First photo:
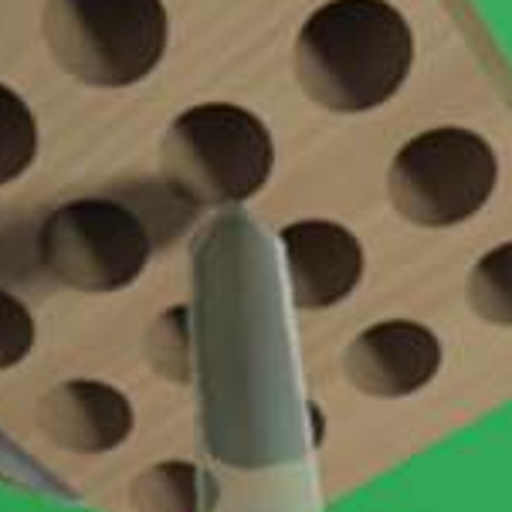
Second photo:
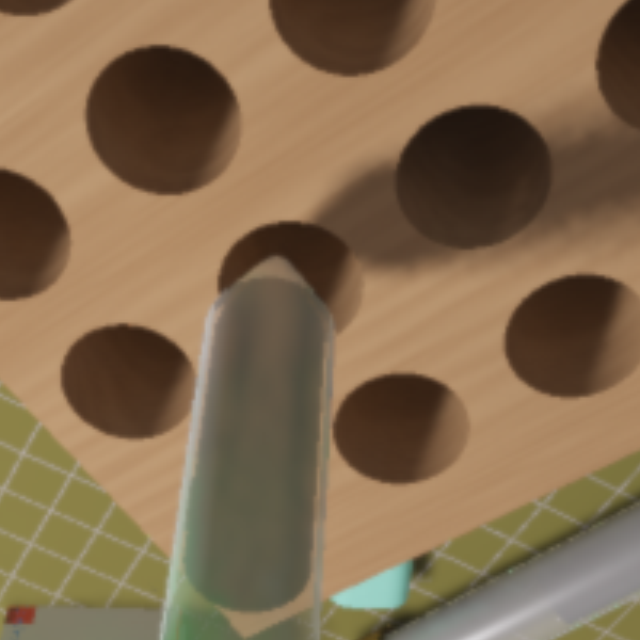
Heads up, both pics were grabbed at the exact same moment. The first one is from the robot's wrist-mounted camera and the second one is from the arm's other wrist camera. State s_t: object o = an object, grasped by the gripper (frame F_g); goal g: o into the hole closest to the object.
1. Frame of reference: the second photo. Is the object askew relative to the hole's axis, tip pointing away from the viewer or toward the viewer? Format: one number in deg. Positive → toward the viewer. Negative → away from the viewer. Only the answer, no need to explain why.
0.0
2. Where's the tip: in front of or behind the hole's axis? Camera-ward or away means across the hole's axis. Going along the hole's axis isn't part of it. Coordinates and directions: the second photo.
In front
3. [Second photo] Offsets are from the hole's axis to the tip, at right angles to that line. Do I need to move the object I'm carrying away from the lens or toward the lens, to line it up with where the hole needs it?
I need to move it away from the lens.
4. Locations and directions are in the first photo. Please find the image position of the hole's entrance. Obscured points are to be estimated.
[216, 156]
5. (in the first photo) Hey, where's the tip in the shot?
[230, 210]
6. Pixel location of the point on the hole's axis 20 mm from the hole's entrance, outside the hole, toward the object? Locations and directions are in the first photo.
[222, 220]
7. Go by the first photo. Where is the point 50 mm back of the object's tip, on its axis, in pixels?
[248, 396]
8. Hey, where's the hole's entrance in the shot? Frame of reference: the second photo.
[290, 287]
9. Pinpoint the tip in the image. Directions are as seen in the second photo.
[276, 270]
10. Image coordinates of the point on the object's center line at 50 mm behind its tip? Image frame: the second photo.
[251, 516]
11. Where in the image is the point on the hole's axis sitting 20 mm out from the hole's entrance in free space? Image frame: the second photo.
[283, 373]
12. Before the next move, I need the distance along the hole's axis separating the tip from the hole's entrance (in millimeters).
6.6 mm
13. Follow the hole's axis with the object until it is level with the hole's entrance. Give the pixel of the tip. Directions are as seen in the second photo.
[278, 243]
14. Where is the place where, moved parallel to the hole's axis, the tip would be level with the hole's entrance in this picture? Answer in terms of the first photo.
[228, 190]
